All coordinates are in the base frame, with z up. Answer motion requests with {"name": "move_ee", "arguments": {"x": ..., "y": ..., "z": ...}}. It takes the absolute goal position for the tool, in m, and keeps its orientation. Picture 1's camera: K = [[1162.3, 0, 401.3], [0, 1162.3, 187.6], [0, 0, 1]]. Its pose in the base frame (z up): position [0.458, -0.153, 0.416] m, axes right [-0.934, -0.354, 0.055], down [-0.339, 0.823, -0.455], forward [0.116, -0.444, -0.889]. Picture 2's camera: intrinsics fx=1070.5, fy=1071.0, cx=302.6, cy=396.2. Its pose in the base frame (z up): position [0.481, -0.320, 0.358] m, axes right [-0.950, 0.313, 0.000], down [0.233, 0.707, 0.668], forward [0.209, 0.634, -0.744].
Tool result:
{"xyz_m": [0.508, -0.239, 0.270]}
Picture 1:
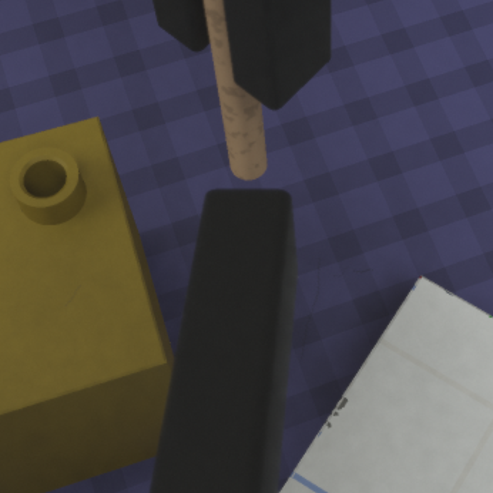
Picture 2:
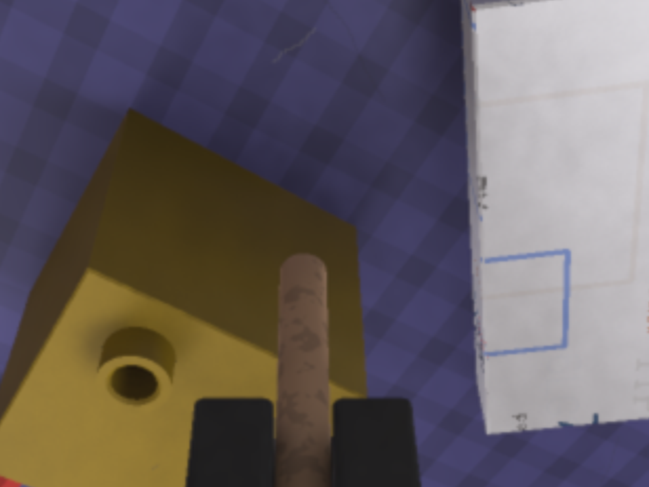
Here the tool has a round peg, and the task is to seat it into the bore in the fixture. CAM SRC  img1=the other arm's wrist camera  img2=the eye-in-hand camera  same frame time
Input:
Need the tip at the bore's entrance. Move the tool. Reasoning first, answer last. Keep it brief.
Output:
Now at [0.508, -0.239, 0.270]
Move by [0.033, 0.014, -0.003]
x: 0.508 + 0.033 = 0.541
y: -0.239 + 0.014 = -0.225
z: 0.270 - 0.003 = 0.267
Answer: {"name": "move_ee", "arguments": {"x": 0.541, "y": -0.225, "z": 0.267}}

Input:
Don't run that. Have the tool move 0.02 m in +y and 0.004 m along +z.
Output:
{"name": "move_ee", "arguments": {"x": 0.508, "y": -0.219, "z": 0.274}}
